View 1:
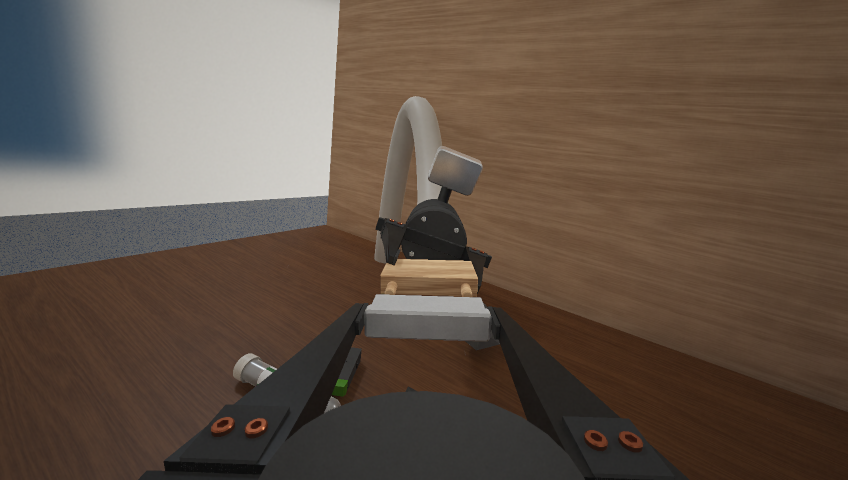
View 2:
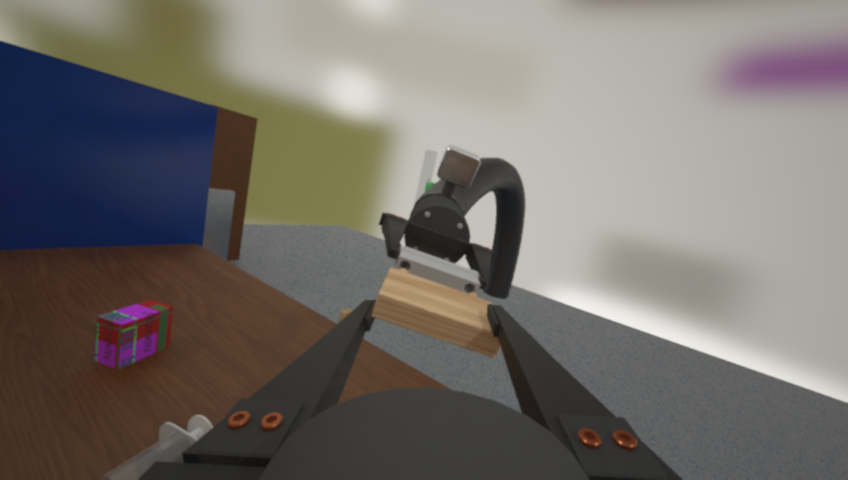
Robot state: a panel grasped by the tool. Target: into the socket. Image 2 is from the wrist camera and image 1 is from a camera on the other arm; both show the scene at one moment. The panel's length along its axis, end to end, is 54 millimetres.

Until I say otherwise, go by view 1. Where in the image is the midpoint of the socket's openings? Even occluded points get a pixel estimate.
[428, 305]
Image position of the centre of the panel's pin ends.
[428, 295]
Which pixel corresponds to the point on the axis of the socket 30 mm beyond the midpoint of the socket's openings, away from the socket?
[428, 286]
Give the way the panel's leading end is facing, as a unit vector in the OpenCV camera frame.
[-0.03, 0.22, -0.98]
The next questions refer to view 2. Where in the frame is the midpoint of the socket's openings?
[437, 278]
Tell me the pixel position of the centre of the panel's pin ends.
[437, 284]
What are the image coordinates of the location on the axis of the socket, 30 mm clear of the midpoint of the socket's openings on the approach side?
[437, 295]
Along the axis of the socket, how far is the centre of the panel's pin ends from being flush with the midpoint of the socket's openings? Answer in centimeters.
1.35 cm
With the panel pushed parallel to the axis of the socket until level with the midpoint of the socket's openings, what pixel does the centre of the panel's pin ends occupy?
[437, 277]
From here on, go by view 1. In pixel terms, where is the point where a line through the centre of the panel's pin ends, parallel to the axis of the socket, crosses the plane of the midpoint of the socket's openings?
[428, 305]
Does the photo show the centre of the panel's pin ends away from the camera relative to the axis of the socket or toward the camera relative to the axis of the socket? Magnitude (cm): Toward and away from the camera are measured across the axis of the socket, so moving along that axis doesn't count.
Toward, 0.05 cm
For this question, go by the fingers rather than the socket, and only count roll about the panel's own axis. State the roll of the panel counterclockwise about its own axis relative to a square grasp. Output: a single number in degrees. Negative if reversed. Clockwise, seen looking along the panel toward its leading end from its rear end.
-18
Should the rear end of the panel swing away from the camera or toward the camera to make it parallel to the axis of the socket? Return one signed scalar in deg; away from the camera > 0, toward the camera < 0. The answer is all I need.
0
